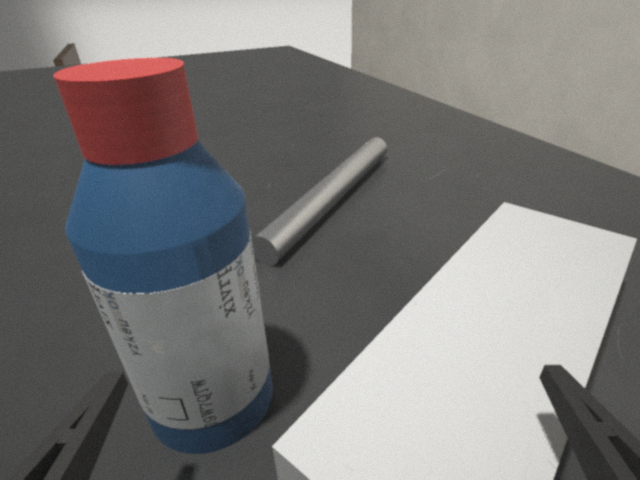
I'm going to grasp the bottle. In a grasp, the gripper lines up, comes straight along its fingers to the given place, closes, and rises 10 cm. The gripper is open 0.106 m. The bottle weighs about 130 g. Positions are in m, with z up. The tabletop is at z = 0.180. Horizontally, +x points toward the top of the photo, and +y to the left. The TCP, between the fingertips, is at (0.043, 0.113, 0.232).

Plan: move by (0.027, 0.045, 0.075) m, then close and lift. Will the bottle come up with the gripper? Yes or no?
No

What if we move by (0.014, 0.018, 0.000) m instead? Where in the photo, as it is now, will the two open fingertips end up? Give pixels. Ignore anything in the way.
(83, 339) and (456, 333)

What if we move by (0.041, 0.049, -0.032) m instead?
(66, 346) and (341, 341)

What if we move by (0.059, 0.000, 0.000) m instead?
(188, 249) and (469, 242)

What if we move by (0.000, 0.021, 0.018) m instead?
(13, 328) and (469, 320)

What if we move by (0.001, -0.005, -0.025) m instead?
(170, 432) and (536, 428)
